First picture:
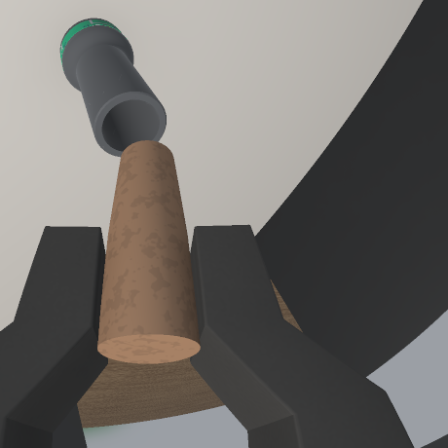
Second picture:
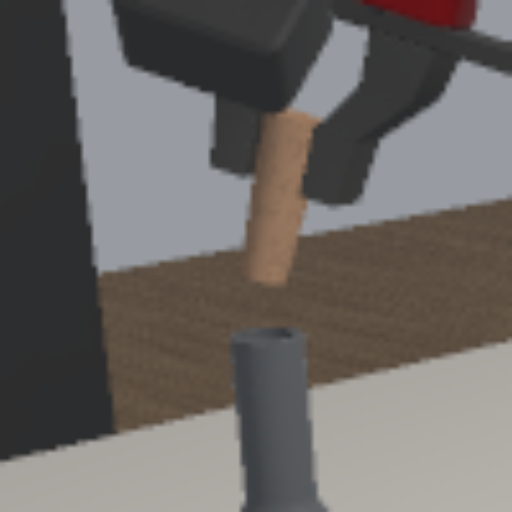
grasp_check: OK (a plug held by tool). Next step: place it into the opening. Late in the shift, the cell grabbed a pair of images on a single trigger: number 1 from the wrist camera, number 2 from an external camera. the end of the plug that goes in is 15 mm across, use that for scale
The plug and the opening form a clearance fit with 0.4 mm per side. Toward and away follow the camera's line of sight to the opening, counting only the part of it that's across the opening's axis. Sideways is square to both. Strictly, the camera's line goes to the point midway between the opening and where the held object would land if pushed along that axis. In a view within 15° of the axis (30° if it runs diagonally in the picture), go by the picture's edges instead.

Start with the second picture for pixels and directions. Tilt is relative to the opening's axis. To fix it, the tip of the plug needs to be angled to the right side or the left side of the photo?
It needs to be angled to the right side.
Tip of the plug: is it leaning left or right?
Left.
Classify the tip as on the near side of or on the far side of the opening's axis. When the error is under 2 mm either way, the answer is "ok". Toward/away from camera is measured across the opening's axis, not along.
ok
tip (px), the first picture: (147, 161)
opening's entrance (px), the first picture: (131, 126)
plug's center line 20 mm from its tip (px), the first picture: (147, 231)
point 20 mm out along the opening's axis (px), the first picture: (153, 170)
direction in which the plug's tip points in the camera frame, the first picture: [-0.02, -0.71, 0.71]
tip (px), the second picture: (262, 277)
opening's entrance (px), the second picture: (266, 334)
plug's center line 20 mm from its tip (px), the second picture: (278, 204)
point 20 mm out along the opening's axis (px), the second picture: (259, 259)
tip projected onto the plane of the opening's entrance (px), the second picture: (267, 333)
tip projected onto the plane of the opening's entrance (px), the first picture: (131, 129)
